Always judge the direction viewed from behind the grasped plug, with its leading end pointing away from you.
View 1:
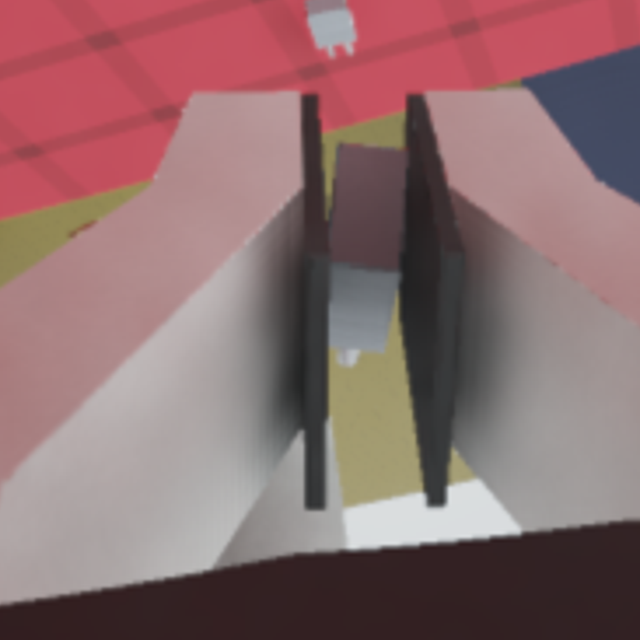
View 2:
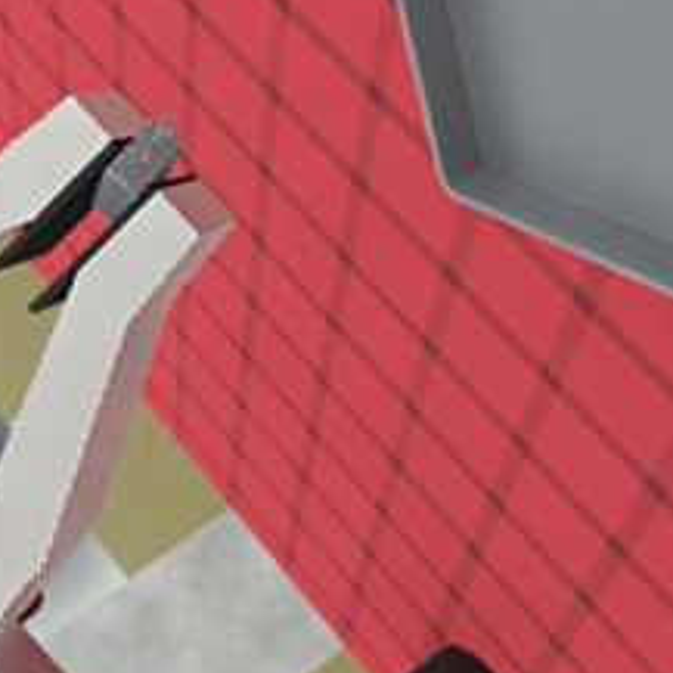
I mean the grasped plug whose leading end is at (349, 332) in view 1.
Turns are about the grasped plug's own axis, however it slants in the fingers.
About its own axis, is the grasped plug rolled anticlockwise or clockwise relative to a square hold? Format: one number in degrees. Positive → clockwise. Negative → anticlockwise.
7.0
